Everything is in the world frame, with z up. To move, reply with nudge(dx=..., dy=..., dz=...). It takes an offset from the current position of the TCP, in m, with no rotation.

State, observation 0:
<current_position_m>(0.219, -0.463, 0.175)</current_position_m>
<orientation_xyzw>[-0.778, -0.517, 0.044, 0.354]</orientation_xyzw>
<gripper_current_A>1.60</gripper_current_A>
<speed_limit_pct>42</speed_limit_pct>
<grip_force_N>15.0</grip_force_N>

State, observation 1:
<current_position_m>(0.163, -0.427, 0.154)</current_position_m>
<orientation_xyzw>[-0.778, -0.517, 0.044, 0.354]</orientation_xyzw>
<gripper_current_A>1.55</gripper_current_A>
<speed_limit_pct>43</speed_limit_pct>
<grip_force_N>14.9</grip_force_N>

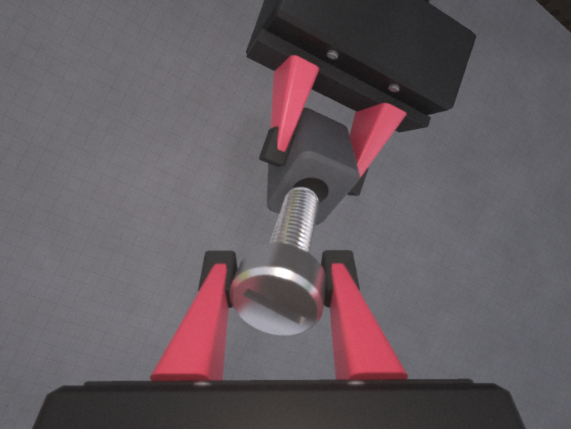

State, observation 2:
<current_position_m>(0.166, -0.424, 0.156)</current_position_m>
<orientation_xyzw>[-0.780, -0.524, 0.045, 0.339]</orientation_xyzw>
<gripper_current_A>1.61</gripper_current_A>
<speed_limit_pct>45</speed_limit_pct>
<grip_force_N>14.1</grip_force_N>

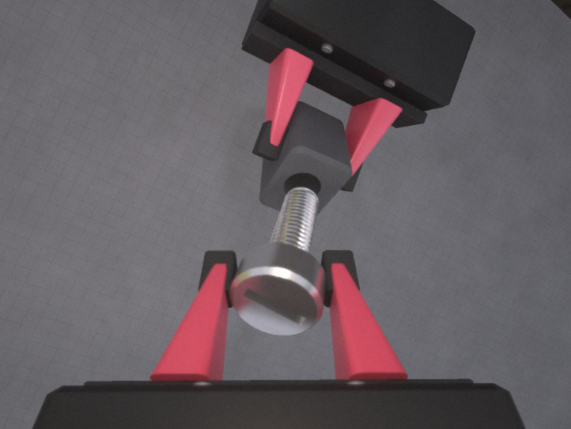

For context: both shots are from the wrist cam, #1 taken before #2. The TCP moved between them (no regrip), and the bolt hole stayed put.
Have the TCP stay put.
nudge(dx=0.000, dy=0.000, dz=0.000)

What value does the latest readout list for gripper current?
1.61 A
